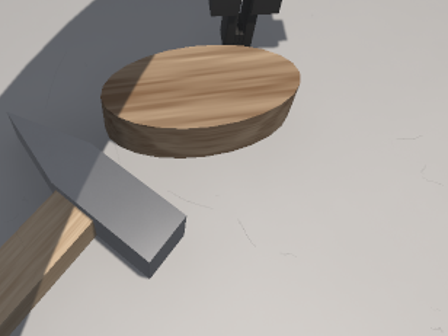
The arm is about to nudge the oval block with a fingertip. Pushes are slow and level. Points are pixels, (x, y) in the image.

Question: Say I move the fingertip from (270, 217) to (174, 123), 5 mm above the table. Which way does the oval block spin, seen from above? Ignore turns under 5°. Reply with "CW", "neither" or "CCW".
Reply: CW
